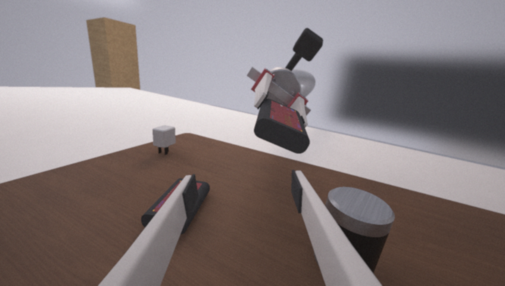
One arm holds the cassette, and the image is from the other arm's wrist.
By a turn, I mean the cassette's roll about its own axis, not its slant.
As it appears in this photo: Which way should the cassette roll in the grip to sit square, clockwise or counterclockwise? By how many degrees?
Clockwise, 12°
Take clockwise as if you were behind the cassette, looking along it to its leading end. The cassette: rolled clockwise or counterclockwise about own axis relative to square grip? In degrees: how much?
Clockwise, 12°
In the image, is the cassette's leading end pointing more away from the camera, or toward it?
Toward
